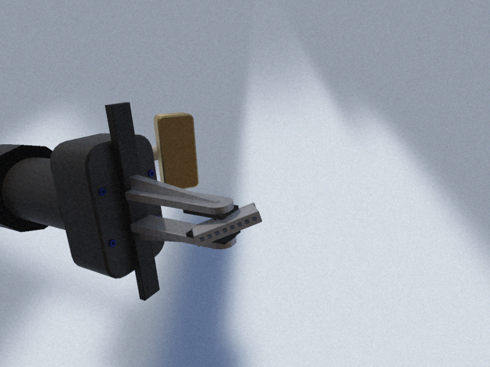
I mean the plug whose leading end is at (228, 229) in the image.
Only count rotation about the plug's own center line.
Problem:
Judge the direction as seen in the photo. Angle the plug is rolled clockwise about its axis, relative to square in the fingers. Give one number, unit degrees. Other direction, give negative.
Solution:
-14
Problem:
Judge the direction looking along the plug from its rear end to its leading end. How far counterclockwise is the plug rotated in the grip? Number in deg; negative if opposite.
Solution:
-14
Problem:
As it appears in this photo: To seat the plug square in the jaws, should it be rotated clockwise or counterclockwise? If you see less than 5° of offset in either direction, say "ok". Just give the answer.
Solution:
Clockwise
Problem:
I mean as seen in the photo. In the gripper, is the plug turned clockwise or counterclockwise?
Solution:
Counterclockwise
